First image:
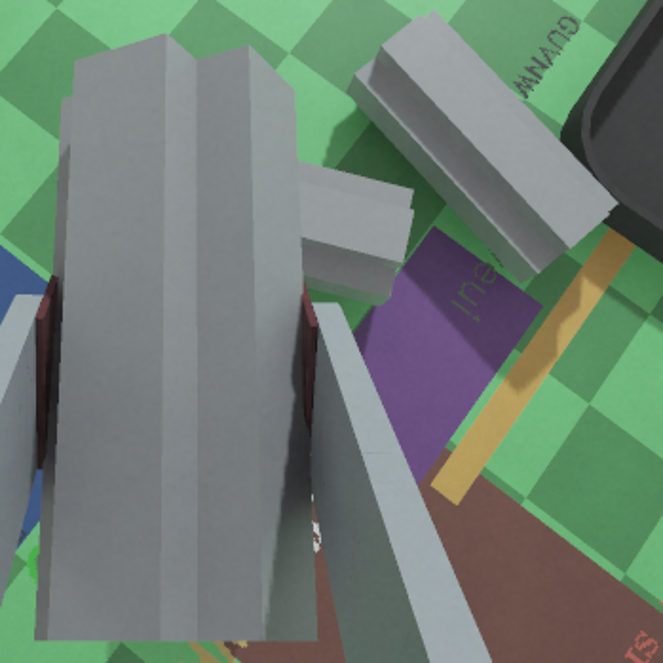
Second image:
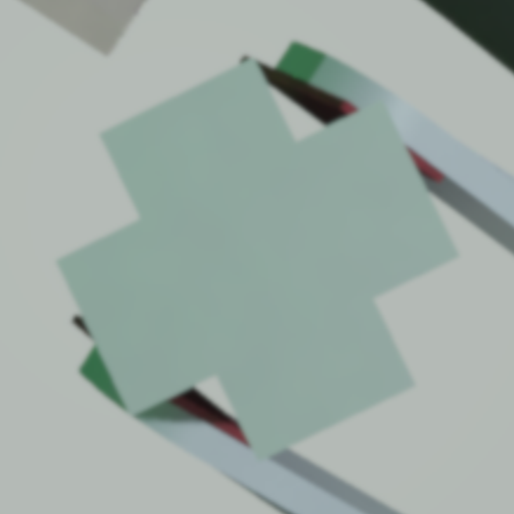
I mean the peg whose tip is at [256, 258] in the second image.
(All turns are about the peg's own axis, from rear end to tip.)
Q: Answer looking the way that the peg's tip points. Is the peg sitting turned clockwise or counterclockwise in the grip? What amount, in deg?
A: 31° counterclockwise
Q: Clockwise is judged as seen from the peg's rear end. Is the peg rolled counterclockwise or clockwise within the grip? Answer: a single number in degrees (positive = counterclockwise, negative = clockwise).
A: 31
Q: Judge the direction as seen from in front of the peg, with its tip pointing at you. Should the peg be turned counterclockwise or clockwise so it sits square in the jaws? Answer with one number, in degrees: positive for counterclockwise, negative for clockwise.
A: 31
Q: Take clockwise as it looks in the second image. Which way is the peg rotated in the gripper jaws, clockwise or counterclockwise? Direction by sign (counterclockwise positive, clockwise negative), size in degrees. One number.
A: -31
